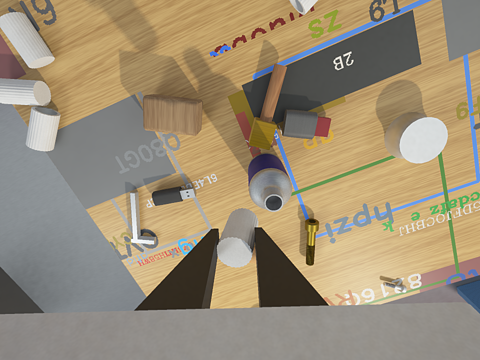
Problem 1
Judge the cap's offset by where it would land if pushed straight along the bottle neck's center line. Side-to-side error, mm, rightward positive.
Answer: -20 mm
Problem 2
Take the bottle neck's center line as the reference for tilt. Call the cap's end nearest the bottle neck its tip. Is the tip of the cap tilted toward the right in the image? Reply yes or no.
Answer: yes
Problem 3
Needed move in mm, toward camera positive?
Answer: 4 mm
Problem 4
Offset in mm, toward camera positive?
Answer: -4 mm
